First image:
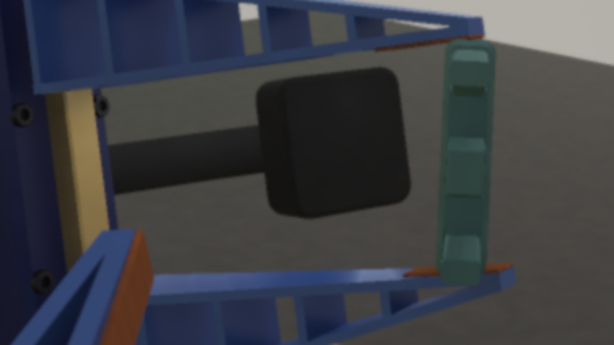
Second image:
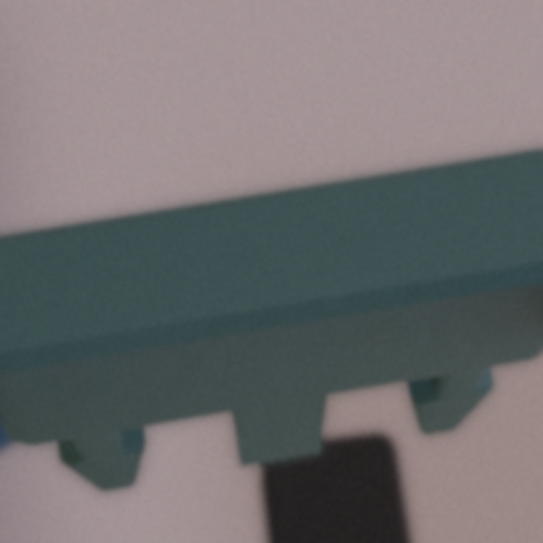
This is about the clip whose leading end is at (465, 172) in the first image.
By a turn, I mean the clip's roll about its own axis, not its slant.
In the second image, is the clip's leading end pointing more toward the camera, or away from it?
Away
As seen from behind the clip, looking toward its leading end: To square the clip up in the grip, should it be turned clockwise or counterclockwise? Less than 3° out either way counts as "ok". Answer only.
Clockwise
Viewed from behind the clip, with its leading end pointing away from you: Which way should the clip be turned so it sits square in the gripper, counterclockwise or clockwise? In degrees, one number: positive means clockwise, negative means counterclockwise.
10
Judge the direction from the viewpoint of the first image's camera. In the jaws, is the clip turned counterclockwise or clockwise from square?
Clockwise
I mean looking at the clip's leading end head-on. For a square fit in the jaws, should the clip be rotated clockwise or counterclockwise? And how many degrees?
10° counterclockwise
